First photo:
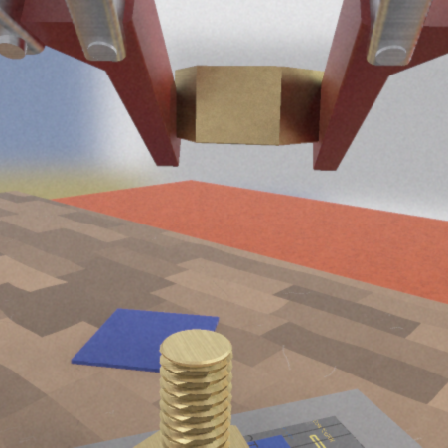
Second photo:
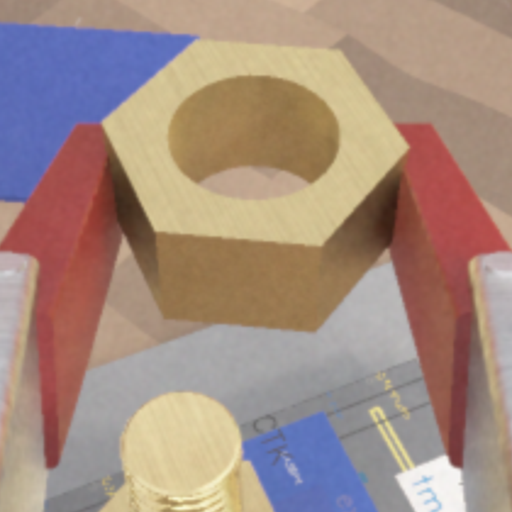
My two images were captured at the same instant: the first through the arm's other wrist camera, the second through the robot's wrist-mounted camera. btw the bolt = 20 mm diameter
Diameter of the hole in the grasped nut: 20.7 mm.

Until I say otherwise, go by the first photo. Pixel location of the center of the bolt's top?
x=196, y=344

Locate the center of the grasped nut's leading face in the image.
x=245, y=139

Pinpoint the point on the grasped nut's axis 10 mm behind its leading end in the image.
x=247, y=99

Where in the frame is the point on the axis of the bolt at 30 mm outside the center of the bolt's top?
x=197, y=236

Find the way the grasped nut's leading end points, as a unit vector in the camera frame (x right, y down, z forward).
[-0.02, 0.99, 0.15]

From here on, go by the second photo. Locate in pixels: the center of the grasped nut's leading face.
x=254, y=225

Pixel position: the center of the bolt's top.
x=180, y=440

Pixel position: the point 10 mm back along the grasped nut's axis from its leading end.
x=254, y=173

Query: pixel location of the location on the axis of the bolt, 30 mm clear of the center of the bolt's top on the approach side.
x=172, y=334

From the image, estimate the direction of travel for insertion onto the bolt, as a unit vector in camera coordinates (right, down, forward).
[0.00, 0.68, 0.73]

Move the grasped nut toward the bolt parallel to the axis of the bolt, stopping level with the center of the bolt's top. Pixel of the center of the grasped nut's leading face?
x=254, y=443

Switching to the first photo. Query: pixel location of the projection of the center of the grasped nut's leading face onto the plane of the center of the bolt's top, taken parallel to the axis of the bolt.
x=240, y=347

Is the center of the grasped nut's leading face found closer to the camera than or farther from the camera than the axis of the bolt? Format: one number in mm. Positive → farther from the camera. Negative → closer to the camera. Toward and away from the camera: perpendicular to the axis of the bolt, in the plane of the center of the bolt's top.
-1.3

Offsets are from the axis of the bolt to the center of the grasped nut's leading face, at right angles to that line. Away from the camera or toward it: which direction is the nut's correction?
Away from the camera.

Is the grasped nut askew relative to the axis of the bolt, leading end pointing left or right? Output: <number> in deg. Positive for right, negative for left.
0

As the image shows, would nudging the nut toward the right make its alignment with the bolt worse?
Yes
